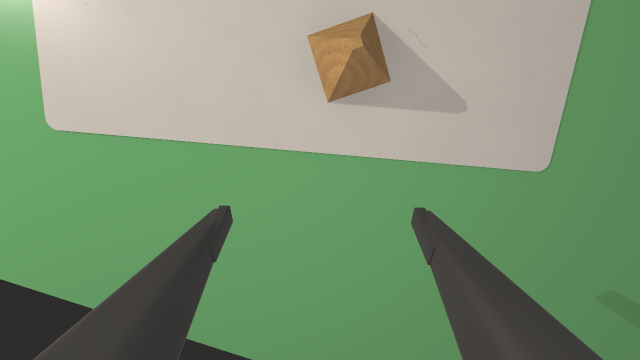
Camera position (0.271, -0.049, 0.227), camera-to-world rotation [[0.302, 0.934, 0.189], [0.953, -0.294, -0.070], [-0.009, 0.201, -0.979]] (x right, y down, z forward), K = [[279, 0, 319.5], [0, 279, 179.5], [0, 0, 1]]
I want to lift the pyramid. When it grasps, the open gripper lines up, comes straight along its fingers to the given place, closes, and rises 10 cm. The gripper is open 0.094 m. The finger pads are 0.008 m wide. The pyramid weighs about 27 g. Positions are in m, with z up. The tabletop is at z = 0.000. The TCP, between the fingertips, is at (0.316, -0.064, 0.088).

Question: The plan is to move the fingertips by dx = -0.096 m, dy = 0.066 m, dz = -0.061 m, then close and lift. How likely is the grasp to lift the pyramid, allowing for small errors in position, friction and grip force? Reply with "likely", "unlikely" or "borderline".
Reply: unlikely
